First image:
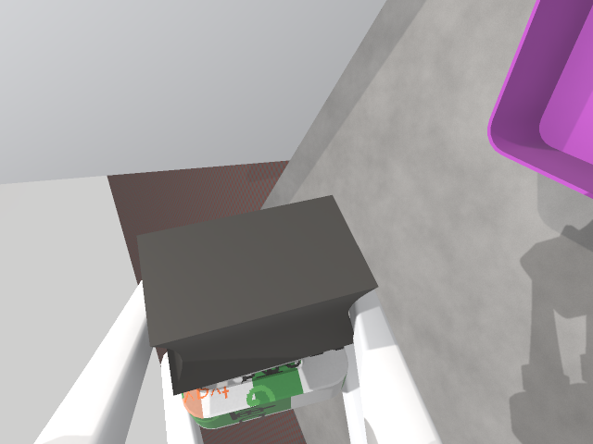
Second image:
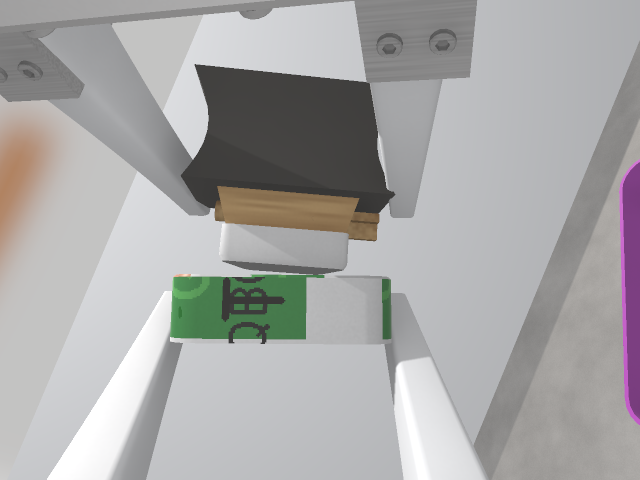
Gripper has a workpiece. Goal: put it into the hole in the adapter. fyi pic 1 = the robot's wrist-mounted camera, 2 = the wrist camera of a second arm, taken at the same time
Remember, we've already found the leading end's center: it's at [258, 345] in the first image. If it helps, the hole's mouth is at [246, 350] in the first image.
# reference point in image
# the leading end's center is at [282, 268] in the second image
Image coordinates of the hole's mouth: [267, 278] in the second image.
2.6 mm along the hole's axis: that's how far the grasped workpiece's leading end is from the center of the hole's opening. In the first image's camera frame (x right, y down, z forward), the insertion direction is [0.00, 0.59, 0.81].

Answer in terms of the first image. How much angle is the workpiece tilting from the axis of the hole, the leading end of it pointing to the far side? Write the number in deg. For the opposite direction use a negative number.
-3

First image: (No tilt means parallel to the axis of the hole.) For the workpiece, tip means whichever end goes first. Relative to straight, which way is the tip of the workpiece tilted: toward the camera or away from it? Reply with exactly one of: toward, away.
toward

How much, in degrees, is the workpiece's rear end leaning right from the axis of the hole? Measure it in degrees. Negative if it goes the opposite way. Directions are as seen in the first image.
3

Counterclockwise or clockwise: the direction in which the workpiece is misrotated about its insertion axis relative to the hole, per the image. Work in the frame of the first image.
counterclockwise

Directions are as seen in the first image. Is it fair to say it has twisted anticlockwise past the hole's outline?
Yes

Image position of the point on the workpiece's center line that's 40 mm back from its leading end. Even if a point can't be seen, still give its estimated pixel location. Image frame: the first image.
[255, 281]

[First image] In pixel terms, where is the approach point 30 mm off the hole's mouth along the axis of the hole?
[237, 313]

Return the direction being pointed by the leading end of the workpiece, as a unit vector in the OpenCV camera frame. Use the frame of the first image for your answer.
[-0.04, 0.64, 0.76]

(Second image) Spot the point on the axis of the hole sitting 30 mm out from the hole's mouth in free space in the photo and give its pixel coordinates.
[269, 172]

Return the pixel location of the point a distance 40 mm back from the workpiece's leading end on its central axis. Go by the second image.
[293, 133]

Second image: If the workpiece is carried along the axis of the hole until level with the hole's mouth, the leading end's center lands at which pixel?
[282, 278]

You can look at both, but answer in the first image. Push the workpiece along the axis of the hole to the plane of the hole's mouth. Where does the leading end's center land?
[259, 348]
